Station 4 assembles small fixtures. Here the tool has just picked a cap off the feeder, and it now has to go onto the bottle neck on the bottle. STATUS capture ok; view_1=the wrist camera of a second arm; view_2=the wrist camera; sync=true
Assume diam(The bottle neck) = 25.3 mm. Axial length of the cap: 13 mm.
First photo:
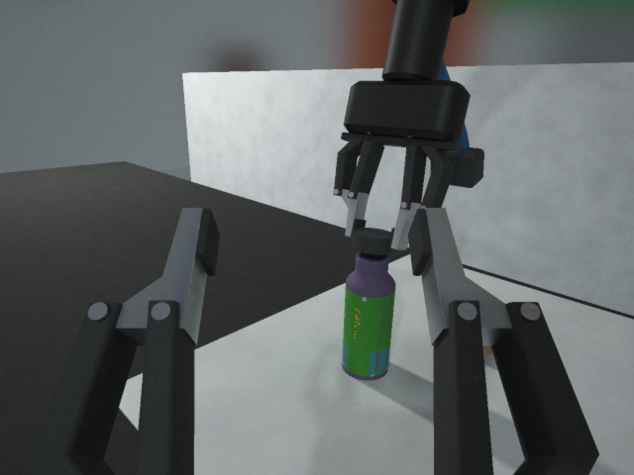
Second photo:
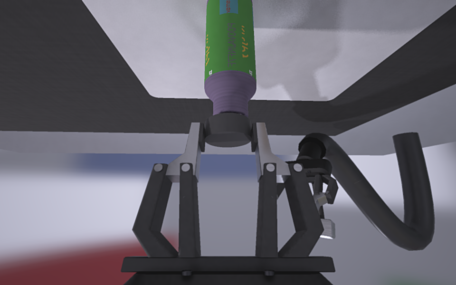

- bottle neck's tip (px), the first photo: [372, 256]
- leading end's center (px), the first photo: [372, 248]
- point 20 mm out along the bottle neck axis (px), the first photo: [374, 231]
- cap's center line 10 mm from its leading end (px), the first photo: [374, 236]
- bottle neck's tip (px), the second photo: [230, 118]
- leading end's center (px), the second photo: [227, 123]
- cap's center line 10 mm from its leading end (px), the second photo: [228, 136]
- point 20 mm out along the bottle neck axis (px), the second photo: [230, 145]
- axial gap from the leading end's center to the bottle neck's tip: 5 mm
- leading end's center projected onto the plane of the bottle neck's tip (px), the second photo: [227, 116]
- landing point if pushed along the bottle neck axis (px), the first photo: [372, 254]
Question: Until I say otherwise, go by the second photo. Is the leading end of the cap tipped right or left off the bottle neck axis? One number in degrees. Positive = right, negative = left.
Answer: -1
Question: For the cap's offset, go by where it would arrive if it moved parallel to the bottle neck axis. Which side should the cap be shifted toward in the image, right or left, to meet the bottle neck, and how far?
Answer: Right, 2 mm
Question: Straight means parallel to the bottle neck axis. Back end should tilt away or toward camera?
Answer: away
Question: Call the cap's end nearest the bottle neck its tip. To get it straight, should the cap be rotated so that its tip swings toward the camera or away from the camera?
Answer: Toward the camera
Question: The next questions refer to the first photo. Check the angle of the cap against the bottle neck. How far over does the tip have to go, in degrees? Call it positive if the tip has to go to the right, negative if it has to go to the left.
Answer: +3°
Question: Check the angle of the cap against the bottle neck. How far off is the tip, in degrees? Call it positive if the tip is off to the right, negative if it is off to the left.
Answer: -3°
